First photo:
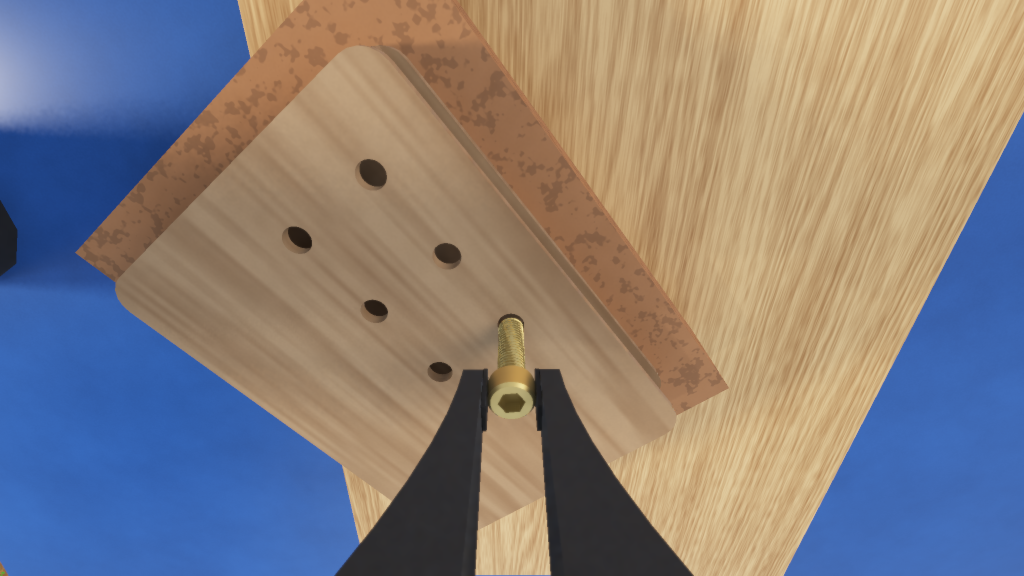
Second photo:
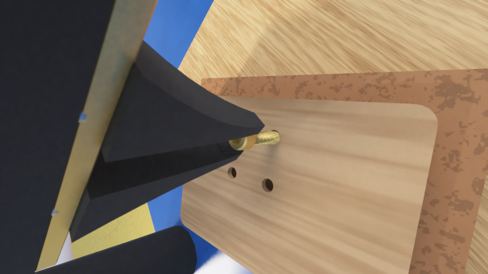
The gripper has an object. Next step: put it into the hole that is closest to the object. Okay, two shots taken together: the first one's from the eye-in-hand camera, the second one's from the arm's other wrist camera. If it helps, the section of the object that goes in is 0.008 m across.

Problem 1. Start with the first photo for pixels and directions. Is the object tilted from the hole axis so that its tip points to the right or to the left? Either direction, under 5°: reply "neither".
neither
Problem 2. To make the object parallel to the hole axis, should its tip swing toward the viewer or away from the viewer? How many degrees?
0°
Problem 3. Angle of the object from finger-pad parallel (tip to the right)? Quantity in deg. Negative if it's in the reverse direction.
0
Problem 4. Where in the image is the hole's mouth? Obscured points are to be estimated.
(510, 325)
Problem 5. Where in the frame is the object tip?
(511, 327)
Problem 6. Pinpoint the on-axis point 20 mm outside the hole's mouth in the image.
(511, 363)
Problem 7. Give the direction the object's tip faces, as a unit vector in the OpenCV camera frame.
[-0.01, -0.47, 0.88]
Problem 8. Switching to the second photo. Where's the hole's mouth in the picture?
(273, 137)
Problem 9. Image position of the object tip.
(274, 137)
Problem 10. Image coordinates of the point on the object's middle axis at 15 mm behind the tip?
(260, 137)
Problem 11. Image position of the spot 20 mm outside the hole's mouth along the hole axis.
(254, 136)
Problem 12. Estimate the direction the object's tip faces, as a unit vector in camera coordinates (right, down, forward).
[0.64, 0.01, 0.77]
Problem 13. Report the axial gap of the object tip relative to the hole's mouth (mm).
0.2
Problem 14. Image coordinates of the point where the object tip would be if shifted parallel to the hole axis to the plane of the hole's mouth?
(274, 137)
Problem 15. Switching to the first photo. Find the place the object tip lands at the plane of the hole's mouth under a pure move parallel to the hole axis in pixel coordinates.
(511, 327)
